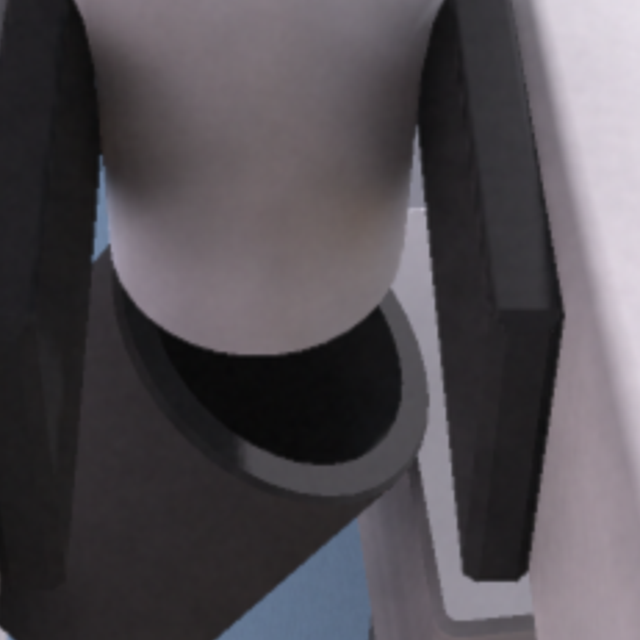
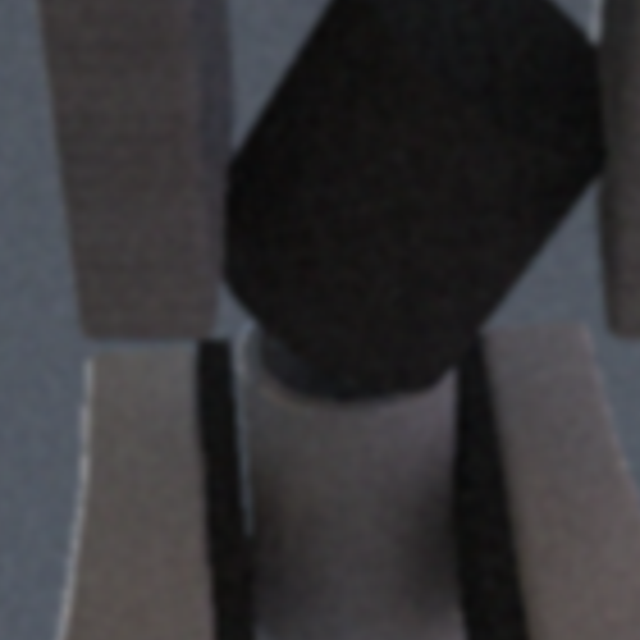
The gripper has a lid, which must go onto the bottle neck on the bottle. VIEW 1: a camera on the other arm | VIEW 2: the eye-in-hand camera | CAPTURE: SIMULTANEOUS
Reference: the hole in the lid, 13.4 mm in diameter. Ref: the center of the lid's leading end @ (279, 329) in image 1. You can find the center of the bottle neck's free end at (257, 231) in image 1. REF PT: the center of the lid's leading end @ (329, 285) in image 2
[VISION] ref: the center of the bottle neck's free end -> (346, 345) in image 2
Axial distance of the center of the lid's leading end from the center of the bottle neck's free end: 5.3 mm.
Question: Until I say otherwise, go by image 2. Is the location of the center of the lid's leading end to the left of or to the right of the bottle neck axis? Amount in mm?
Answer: Left, 1 mm
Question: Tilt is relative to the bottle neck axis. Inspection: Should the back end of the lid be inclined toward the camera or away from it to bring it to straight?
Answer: The back end should be inclined 2° away from the camera.
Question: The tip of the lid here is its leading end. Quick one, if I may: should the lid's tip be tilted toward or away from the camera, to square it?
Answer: Toward
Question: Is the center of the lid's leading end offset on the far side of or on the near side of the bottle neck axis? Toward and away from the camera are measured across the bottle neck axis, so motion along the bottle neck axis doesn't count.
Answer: Near side
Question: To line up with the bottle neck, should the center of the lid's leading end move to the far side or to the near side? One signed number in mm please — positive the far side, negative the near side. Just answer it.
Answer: 2
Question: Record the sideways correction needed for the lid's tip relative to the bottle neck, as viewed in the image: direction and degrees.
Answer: Right, 31°
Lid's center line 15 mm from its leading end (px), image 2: (470, 80)
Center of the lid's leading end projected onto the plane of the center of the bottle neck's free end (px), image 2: (332, 362)
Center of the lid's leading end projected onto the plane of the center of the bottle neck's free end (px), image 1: (281, 260)
